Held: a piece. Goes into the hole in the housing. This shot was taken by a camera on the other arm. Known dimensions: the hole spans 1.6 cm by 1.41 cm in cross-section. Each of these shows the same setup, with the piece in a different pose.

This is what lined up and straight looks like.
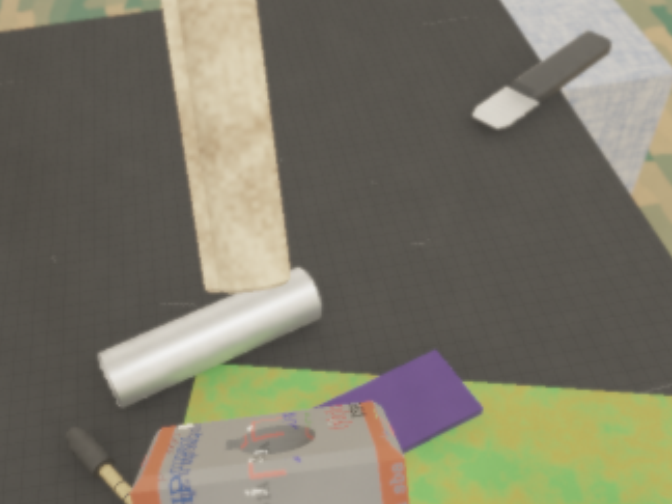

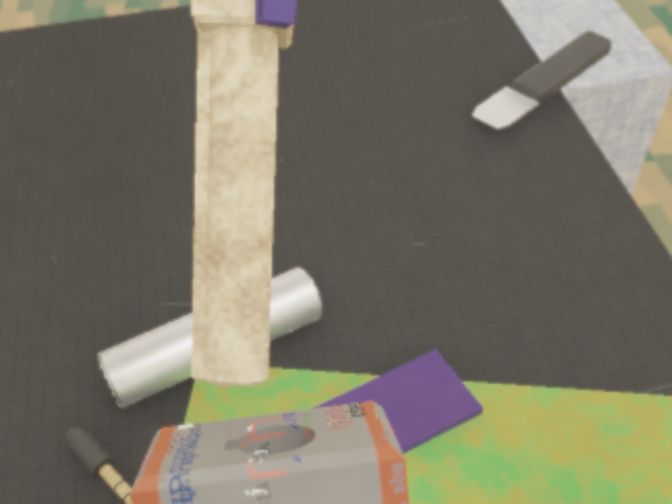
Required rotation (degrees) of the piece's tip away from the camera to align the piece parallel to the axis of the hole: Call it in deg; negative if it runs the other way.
5
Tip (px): (235, 380)

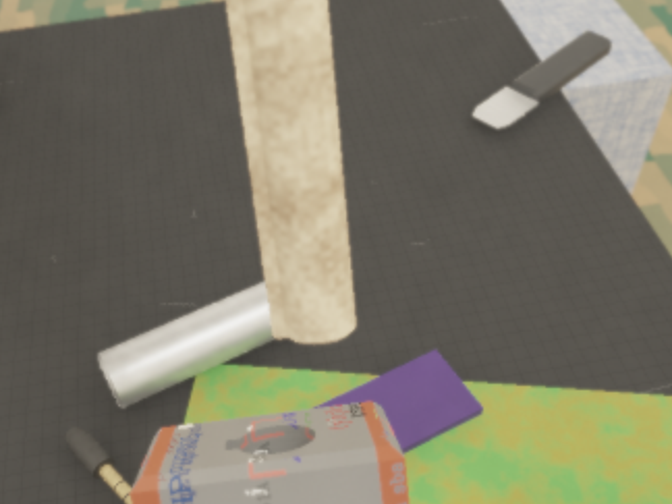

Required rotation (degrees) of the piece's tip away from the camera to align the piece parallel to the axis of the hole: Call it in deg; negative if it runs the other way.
-13
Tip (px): (320, 330)

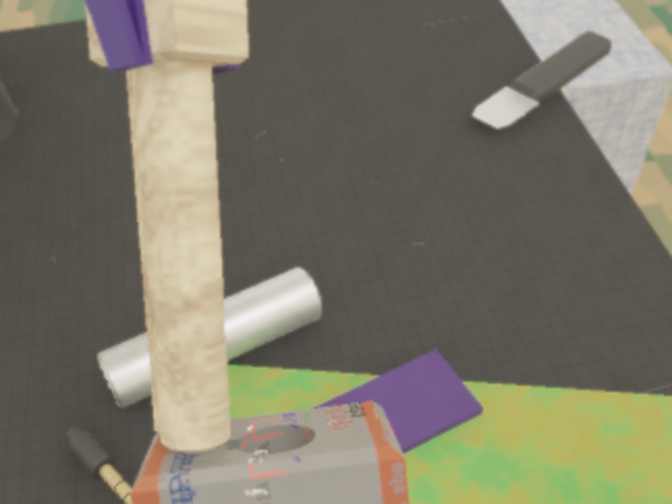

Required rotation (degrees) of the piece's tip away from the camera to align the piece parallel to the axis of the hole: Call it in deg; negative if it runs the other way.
-3
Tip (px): (196, 440)

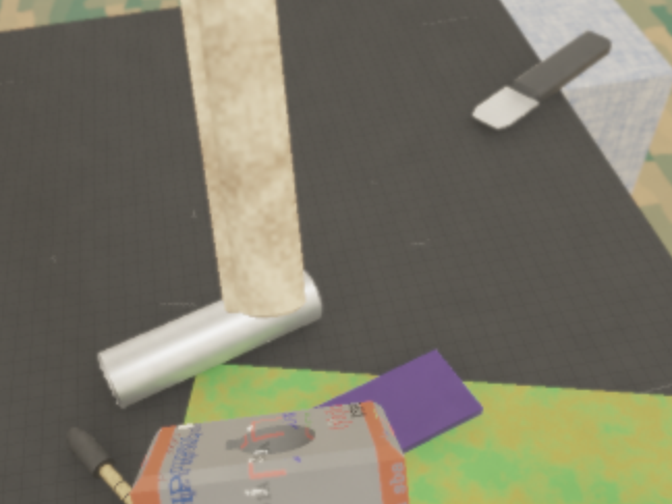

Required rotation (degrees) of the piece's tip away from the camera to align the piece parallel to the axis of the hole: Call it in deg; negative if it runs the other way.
-8
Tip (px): (271, 307)

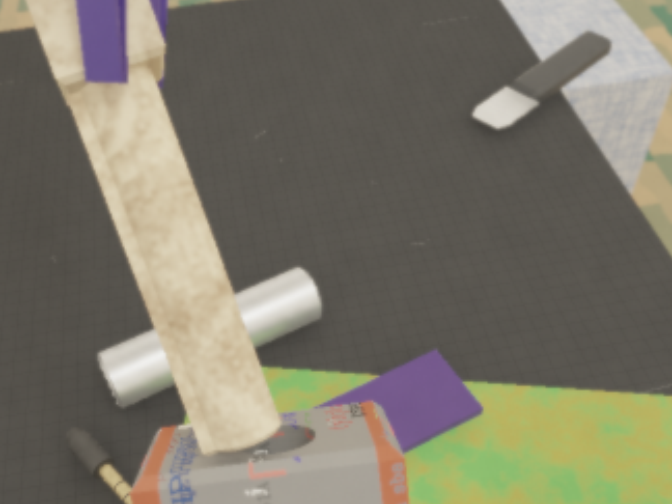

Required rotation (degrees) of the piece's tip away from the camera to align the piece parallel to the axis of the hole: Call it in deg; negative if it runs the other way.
6
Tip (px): (248, 439)

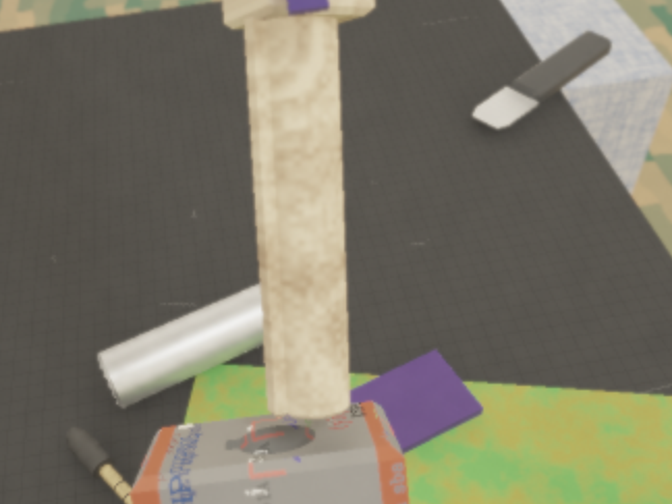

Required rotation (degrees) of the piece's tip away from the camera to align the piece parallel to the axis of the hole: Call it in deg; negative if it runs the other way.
-2
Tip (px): (314, 408)

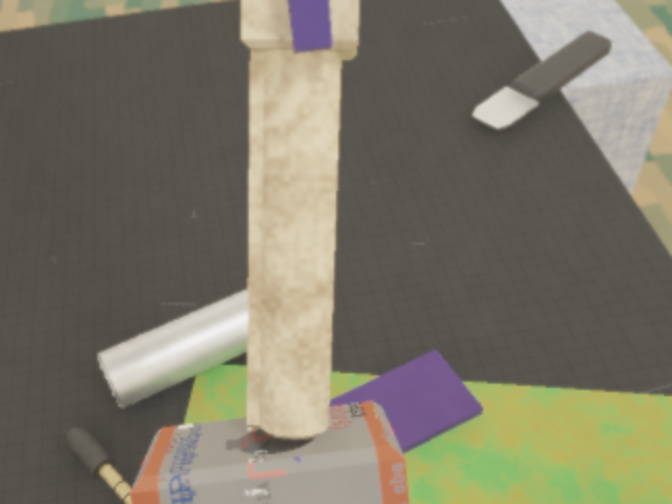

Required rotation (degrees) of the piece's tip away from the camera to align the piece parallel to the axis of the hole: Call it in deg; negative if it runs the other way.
-1
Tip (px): (293, 428)
